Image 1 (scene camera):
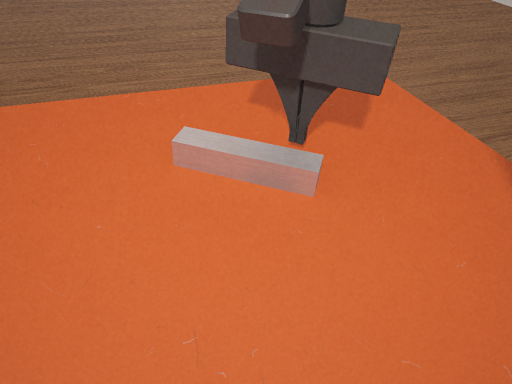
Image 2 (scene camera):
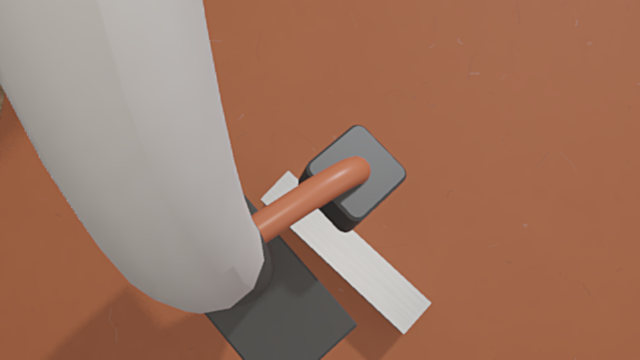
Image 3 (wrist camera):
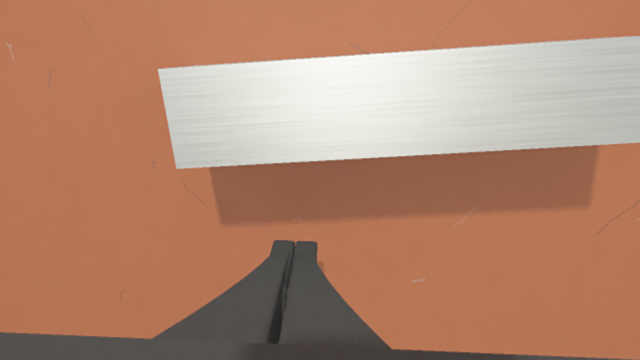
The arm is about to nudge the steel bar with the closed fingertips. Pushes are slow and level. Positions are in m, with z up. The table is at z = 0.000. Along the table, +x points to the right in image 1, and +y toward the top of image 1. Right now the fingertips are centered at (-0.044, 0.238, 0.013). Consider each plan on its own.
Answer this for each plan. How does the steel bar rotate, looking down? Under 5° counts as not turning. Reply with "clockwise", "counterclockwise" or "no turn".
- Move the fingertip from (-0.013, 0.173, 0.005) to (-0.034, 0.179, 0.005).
no turn
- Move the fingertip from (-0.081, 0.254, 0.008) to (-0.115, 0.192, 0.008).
counterclockwise
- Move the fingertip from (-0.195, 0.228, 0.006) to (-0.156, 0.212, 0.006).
no turn
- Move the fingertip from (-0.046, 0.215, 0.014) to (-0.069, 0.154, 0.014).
clockwise
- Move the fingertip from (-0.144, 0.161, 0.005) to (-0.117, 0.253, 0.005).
clockwise
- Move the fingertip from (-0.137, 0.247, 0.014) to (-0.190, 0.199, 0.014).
counterclockwise
